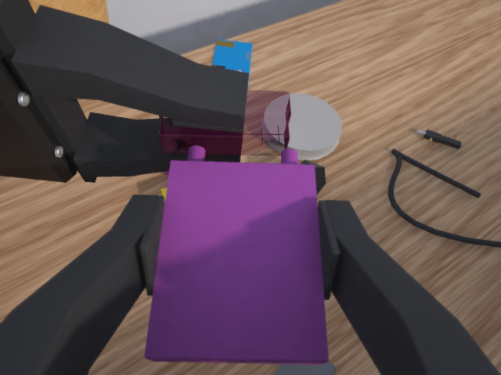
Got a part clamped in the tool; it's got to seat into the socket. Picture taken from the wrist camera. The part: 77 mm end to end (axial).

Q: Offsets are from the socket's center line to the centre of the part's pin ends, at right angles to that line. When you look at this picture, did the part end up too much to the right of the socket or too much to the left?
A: right

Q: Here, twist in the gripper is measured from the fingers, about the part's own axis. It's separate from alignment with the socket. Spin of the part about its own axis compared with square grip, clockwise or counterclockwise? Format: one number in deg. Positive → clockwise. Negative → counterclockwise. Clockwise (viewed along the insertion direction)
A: 0

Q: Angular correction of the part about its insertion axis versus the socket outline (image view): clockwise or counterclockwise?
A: clockwise

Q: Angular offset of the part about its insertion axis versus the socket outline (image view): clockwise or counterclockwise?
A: counterclockwise

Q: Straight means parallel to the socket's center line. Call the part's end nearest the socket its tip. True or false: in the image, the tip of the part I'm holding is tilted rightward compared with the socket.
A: True

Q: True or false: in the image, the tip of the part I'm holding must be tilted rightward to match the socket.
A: False
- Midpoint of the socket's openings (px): (225, 146)
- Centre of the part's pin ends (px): (243, 150)
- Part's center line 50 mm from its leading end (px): (239, 273)
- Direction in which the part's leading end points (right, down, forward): [0.02, -0.88, 0.47]
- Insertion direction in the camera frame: [-0.03, -0.88, 0.47]
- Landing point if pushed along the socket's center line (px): (243, 148)
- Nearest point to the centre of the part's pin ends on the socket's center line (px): (225, 148)
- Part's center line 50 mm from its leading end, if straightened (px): (245, 273)
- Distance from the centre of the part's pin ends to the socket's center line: 7.4 mm
